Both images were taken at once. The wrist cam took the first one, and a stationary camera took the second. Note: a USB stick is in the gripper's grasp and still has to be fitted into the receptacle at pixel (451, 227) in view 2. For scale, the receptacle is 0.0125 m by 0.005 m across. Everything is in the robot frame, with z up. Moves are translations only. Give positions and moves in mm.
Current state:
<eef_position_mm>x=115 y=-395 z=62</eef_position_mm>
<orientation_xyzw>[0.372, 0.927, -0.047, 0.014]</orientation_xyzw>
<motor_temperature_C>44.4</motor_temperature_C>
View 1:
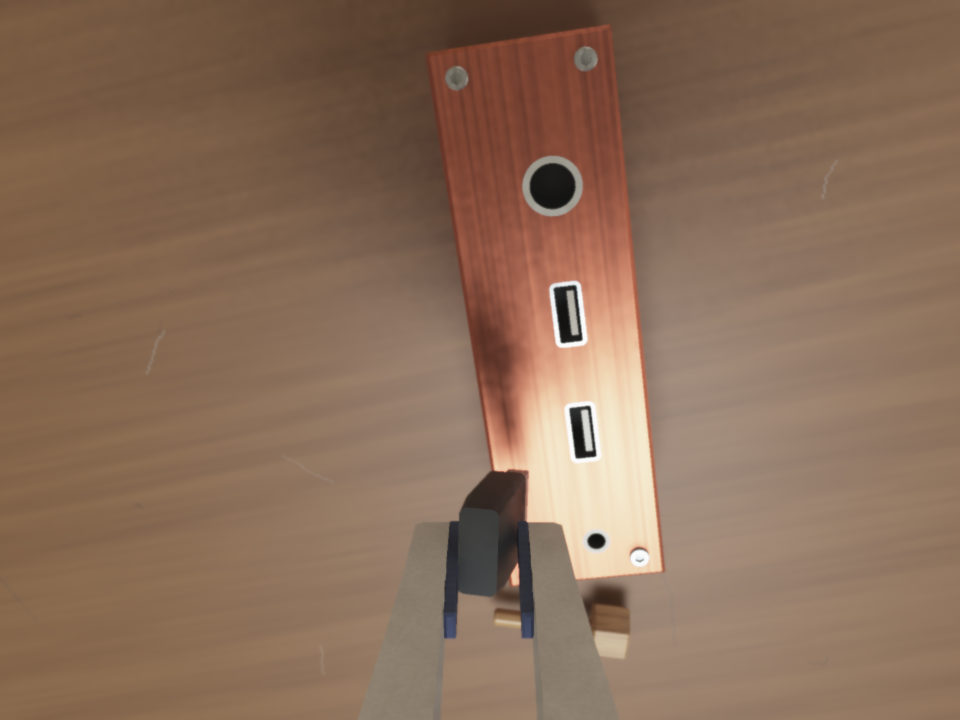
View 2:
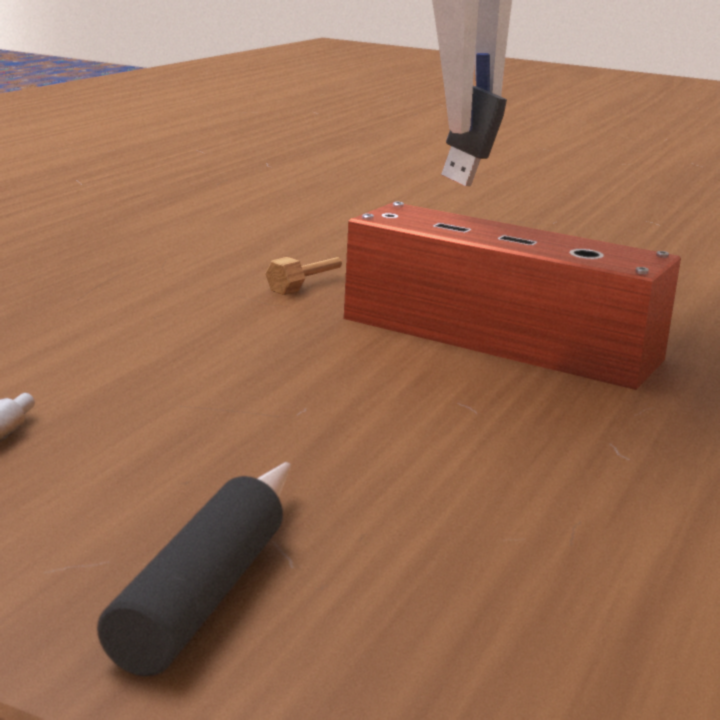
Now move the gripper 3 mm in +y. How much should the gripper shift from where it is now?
x=0 y=3 z=0
